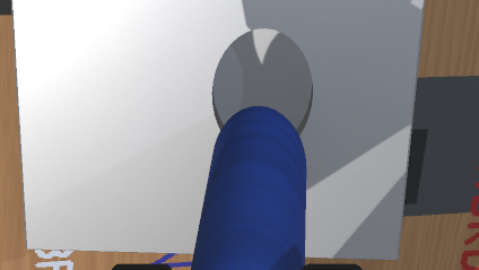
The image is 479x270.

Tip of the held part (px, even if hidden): (259, 165)
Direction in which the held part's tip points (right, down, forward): [0.05, -0.32, 0.94]
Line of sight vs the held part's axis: 32°
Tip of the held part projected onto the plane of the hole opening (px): (259, 154)
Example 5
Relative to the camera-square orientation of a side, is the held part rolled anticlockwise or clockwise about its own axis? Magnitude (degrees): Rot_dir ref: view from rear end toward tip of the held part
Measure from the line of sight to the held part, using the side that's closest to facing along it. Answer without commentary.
5° anticlockwise
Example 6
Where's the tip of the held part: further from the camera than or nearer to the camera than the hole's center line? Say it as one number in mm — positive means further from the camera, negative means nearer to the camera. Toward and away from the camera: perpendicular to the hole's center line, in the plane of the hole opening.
12
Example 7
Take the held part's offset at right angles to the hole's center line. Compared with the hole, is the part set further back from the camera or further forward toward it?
Further back
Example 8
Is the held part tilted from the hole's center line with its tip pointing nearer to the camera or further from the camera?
Further
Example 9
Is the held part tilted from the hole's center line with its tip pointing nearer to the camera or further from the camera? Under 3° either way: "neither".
neither
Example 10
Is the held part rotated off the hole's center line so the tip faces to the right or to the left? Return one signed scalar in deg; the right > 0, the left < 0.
3
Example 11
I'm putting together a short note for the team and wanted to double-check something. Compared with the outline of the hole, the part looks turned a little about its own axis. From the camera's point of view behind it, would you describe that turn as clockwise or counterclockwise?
Counterclockwise
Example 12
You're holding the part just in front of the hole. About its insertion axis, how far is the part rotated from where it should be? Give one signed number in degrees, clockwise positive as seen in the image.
-2°
